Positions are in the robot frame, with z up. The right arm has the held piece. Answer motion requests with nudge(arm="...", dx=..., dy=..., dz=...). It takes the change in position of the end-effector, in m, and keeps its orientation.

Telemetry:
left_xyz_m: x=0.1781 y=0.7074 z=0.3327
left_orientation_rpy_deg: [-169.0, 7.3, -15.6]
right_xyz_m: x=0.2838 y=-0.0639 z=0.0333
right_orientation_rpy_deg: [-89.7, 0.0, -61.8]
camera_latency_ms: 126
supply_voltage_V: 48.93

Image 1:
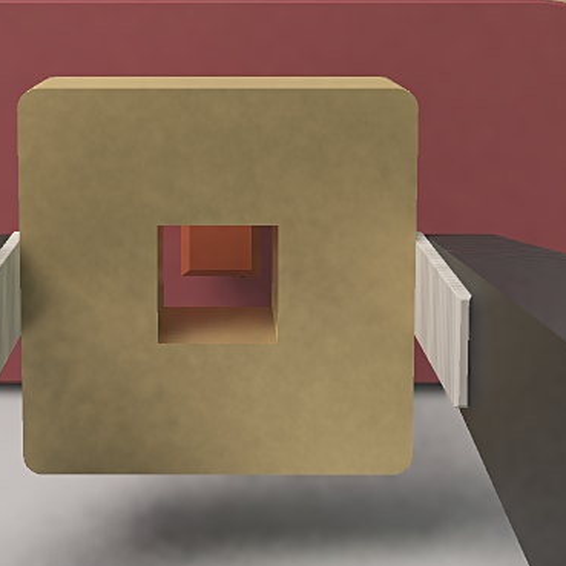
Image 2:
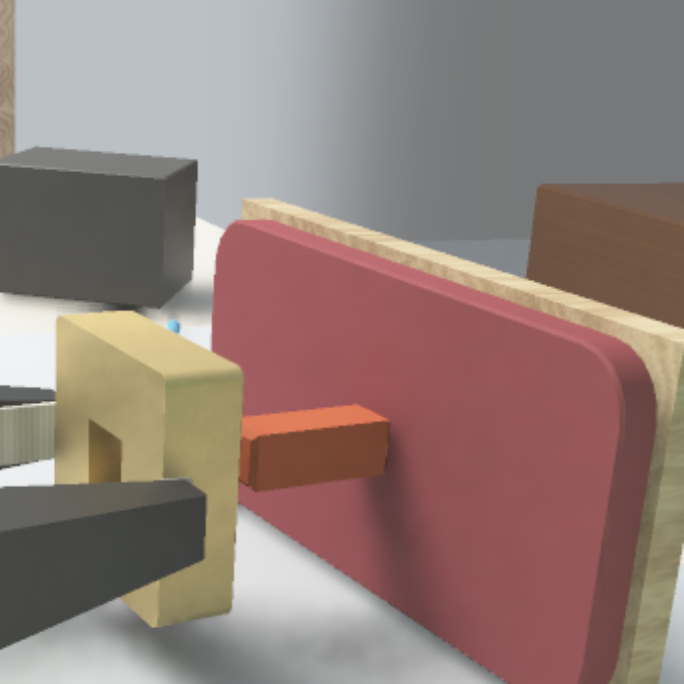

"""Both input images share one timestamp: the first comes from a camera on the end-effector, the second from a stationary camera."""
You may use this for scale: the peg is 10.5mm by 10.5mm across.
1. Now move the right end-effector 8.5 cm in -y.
nudge(arm="right", dx=0.0000, dy=-0.0850, dz=0.0000)
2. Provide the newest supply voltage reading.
48.93 V
